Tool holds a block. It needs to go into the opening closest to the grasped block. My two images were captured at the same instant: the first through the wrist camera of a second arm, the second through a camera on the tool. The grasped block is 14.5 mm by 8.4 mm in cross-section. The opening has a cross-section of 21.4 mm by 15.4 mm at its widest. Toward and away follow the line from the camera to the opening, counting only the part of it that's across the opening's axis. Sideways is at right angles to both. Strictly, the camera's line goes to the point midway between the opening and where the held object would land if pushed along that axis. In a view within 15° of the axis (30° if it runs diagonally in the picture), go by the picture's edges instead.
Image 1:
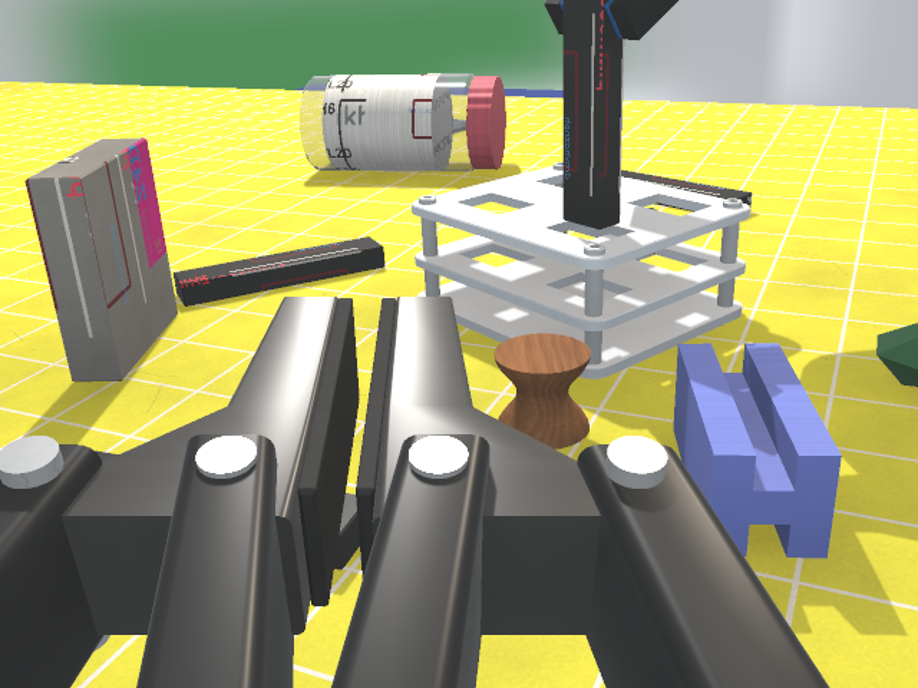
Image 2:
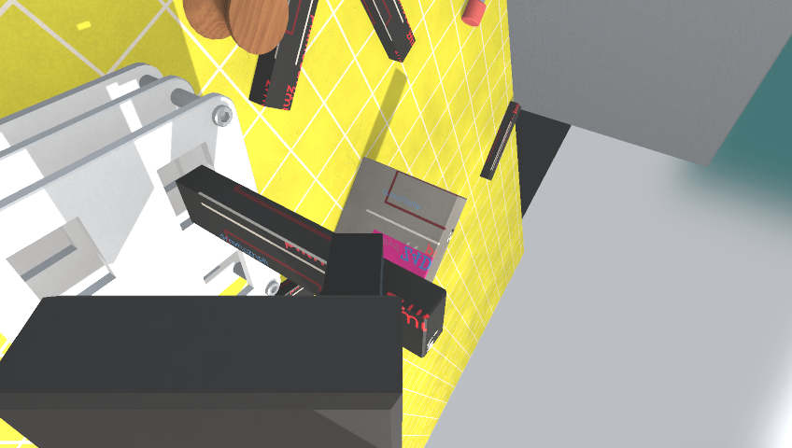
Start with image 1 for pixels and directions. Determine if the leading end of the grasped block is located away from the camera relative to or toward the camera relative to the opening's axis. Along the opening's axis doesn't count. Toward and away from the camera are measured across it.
away
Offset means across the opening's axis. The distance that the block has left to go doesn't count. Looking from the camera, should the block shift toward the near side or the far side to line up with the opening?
Near side
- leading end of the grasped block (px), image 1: [591, 222]
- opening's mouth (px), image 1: [589, 229]
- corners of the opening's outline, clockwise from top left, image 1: [544, 227], [581, 216], [635, 231], [598, 243]
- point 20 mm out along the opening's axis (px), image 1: [590, 161]
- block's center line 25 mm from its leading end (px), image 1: [592, 136]
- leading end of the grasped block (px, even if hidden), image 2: [195, 192]
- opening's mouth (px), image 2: [193, 187]
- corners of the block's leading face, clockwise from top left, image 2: [176, 180], [199, 166], [213, 203], [191, 218]
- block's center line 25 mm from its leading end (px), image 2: [260, 229]
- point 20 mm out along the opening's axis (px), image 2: [244, 214]
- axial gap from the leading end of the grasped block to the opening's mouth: 2 mm
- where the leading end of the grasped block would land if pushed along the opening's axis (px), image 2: [191, 190]
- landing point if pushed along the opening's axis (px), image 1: [591, 228]
